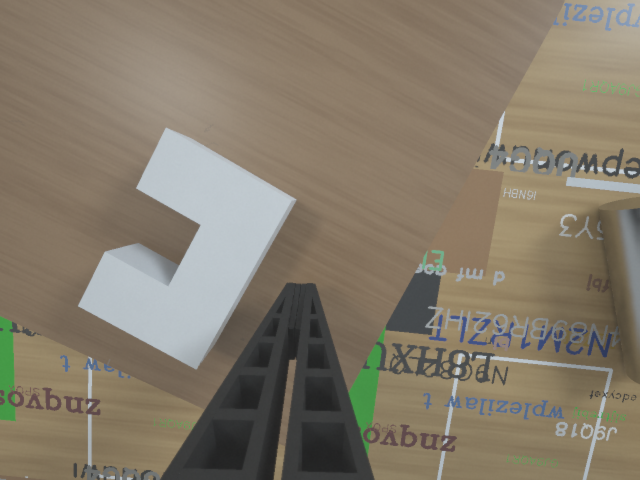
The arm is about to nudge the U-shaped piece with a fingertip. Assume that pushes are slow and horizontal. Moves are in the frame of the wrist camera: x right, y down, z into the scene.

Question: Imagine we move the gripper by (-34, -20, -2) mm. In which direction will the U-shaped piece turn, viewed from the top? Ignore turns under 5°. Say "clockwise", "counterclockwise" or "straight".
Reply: counterclockwise

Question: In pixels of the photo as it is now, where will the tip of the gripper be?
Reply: (230, 255)

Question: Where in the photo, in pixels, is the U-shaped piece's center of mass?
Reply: (199, 253)

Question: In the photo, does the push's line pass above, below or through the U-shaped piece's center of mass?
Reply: Above it
